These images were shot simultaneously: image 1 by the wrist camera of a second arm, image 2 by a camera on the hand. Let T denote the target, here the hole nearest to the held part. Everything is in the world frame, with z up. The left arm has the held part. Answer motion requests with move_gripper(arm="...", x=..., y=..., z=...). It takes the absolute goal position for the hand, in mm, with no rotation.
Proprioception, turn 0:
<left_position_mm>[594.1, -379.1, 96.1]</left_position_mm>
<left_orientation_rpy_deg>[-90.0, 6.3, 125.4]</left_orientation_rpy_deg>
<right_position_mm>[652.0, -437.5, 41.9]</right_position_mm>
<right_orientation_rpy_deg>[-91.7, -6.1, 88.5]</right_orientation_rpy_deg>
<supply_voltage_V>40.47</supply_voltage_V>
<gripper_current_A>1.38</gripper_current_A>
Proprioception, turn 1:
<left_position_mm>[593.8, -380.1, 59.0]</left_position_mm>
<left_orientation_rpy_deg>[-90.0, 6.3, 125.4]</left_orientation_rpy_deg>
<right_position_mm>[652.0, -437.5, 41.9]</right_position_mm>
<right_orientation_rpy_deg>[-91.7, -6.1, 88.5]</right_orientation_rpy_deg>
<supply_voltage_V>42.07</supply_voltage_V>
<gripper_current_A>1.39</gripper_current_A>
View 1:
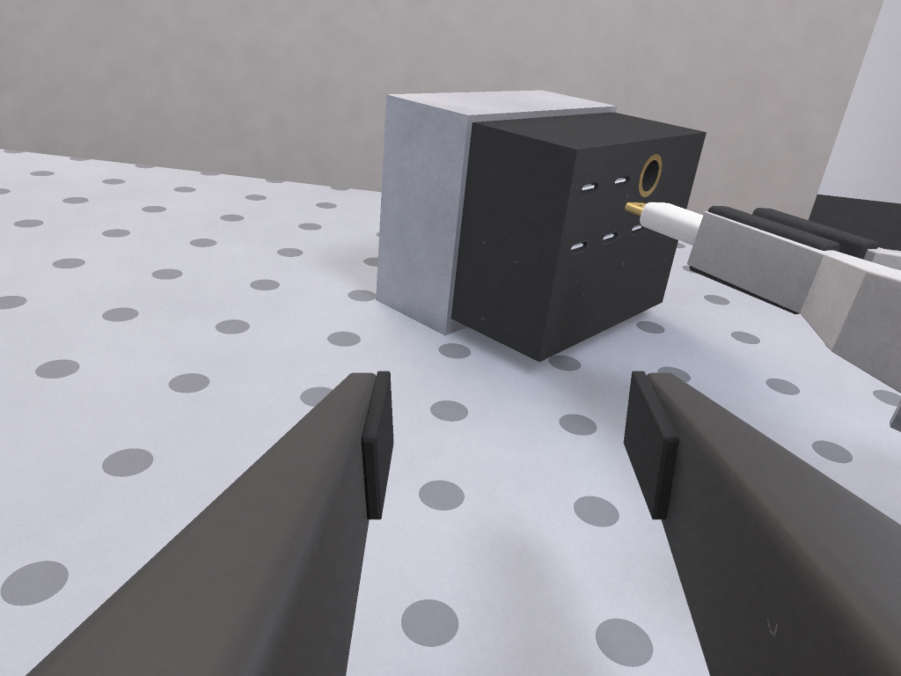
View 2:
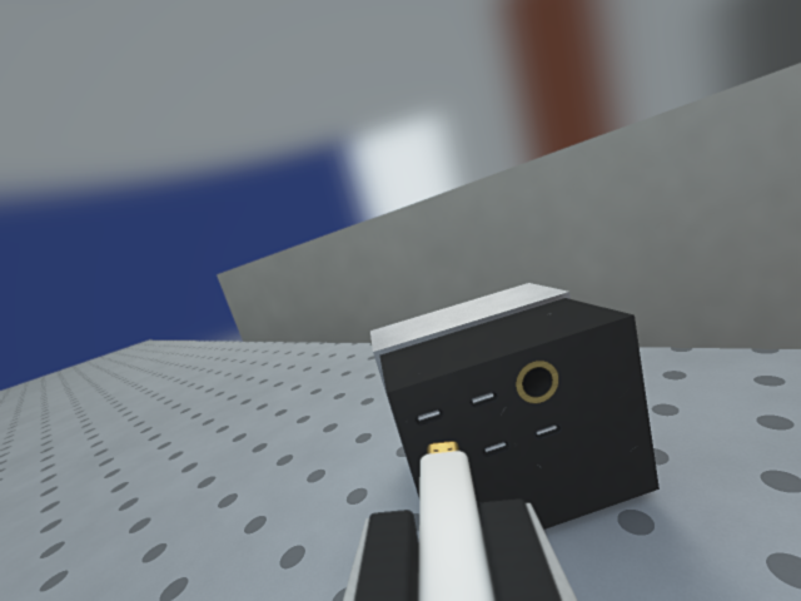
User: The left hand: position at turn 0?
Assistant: [594.1, -379.1, 96.1]
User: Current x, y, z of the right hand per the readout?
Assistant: [652.0, -437.5, 41.9]
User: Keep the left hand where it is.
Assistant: move_gripper(arm="left", x=593.8, y=-380.1, z=59.0)
